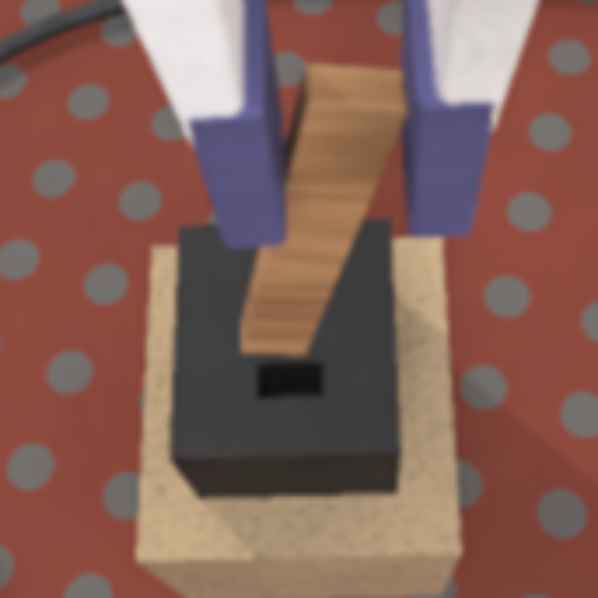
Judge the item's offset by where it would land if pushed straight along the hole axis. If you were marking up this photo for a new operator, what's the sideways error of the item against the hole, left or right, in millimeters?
Left, 1.2 mm

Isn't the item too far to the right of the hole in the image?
No

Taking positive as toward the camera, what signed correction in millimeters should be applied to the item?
+1.7 mm

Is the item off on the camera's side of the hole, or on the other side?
the other side

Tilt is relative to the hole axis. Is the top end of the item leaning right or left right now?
Right
